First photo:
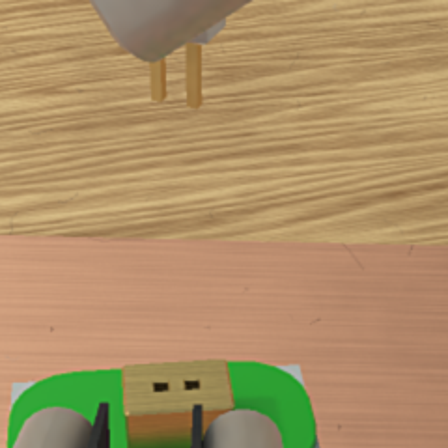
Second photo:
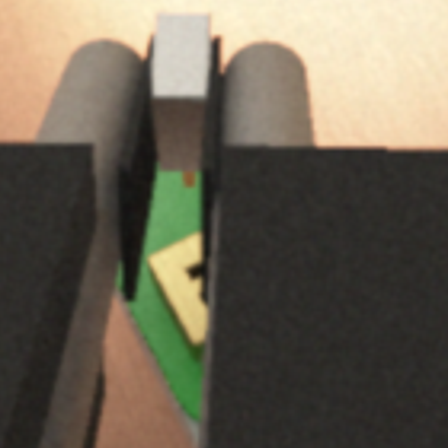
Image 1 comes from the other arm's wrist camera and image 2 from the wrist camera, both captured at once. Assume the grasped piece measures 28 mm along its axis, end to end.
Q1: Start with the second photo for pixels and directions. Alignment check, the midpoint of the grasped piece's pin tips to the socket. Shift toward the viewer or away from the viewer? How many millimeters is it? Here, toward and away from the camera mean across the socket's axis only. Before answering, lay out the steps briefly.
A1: The second photo: tip at (190, 164), socket at (201, 284)
The first photo: tip at (176, 102), socket at (176, 384)
Let g be the gap along the axis, d the offset away from the second photo's camera, and s the offset to the right in the second photo
s ≈ -0.2 mm
In the second photo it looks 15.4 mm out along the axis: 0.34 g + 0.94 d = 15.4
In the first photo it looks 36.6 mm out along the axis: 0.76 g + 0.22 d + 0.61 s = 36.6
Solving: g = 48.7 mm, d = -1.2 mm
Final answer: Away, 1.2 mm
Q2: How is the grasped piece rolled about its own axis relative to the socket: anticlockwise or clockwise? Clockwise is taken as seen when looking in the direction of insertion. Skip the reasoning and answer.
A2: Clockwise
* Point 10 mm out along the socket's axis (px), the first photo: (175, 336)
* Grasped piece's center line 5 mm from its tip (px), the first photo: (175, 64)
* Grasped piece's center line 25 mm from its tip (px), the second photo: (182, 65)
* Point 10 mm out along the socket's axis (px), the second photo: (200, 262)
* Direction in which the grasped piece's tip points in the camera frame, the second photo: [0.00, 0.51, 0.86]
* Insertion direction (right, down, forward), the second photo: [0.00, 0.51, 0.86]
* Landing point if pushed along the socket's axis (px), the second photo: (201, 290)
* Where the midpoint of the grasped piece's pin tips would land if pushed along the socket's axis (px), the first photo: (183, 386)
